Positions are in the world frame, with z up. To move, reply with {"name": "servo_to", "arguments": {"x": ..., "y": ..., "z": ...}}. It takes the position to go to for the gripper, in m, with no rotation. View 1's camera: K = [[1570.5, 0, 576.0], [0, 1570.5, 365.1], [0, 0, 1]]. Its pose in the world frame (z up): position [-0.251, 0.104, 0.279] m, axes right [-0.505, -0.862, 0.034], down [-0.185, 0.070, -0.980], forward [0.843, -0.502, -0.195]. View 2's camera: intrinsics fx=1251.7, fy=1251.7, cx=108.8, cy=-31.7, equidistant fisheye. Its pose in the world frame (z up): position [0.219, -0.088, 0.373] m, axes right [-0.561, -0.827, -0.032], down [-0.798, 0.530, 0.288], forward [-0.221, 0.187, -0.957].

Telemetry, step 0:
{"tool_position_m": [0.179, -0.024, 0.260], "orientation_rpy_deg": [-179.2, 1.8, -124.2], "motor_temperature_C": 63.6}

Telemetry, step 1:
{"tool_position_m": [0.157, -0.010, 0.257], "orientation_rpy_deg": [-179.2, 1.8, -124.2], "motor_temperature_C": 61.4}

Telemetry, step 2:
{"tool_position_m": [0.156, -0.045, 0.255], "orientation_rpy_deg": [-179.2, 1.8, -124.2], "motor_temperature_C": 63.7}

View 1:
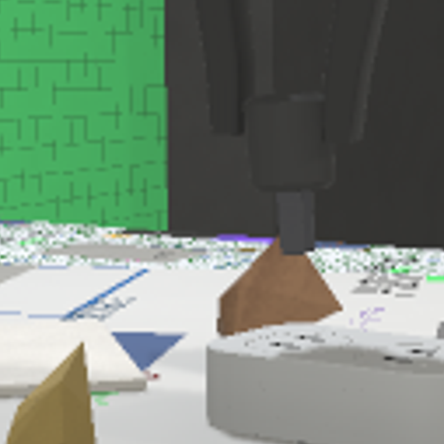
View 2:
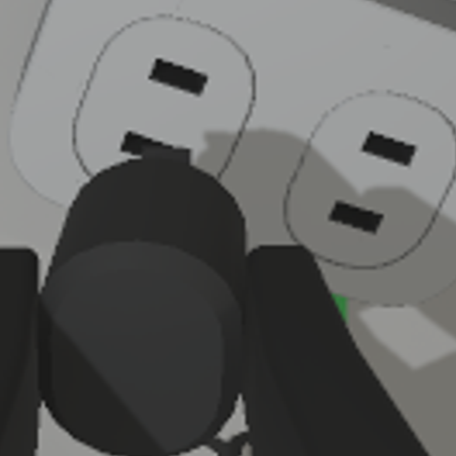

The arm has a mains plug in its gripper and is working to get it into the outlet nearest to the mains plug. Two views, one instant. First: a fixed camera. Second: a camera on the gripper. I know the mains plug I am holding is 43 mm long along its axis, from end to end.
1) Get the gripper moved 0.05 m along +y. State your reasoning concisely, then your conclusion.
Now at [0.156, -0.045, 0.255]
Move by [0.000, 0.050, 0.000]
x: 0.156 + 0.000 = 0.156
y: -0.045 + 0.050 = 0.005
z: 0.255 + 0.000 = 0.255
Final answer: {"name": "servo_to", "arguments": {"x": 0.156, "y": 0.005, "z": 0.255}}
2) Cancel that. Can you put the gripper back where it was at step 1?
{"name": "servo_to", "arguments": {"x": 0.157, "y": -0.010, "z": 0.257}}
